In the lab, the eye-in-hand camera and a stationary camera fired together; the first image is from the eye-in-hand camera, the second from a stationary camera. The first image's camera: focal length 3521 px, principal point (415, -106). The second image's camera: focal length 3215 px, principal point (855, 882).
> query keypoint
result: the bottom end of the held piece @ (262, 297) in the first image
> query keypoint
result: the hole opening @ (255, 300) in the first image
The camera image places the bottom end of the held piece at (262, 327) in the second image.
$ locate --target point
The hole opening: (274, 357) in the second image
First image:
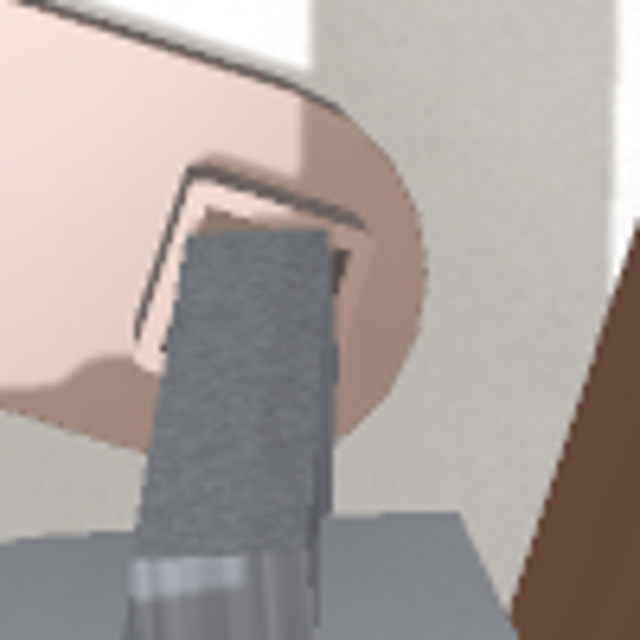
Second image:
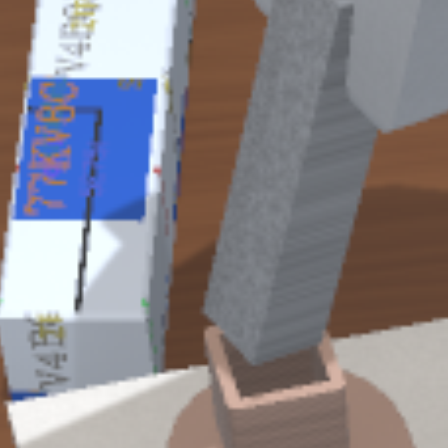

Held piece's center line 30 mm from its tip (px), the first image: (235, 546)
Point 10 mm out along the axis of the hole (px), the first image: (263, 326)
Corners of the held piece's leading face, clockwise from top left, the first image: (185, 234), (329, 225), (338, 359), (196, 367)
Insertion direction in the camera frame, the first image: [-0.09, -0.02, 1.00]
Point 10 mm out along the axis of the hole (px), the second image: (265, 276)
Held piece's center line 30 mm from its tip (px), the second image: (328, 57)
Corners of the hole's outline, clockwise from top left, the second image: (218, 334), (308, 317), (330, 380), (239, 398)
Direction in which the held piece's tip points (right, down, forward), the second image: [-0.31, 0.62, 0.72]
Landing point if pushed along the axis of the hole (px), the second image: (266, 359)
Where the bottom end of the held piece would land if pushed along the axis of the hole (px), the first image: (259, 287)
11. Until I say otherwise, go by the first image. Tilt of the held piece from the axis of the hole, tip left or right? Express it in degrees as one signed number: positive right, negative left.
+5
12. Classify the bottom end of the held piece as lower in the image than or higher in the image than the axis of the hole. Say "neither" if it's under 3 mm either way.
neither
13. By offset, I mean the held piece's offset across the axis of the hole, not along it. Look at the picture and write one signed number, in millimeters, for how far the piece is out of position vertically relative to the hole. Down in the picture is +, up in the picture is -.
-0.7 mm
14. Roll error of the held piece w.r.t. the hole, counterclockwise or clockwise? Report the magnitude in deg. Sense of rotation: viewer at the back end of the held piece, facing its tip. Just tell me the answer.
Counterclockwise, 22°
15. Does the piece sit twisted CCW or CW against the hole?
It sits twisted 22° CCW.
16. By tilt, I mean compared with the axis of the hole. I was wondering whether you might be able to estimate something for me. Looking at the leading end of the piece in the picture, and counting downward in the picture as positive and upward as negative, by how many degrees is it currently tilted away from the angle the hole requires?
-14°
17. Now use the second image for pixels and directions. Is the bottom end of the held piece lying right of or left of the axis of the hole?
Left
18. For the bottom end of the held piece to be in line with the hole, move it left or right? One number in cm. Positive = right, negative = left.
+0.08
